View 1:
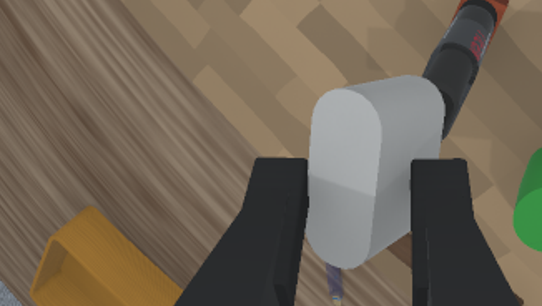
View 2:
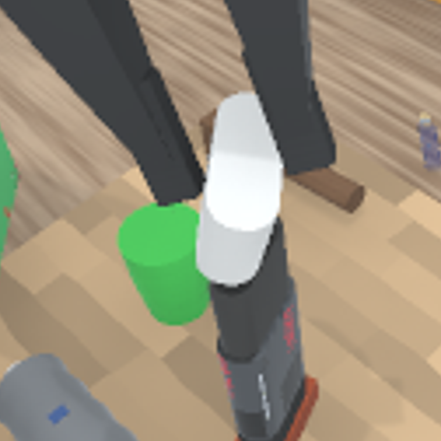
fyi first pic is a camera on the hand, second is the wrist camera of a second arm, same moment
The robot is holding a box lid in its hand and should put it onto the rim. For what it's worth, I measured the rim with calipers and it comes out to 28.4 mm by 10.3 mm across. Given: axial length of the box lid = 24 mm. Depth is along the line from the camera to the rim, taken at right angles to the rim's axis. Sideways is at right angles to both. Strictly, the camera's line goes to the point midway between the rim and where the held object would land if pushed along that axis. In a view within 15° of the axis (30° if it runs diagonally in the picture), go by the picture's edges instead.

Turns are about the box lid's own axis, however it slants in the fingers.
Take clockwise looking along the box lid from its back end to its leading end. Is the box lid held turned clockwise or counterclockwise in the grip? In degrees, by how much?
Clockwise, 7 degrees

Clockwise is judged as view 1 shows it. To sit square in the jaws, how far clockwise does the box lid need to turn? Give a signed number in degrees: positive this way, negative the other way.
-7
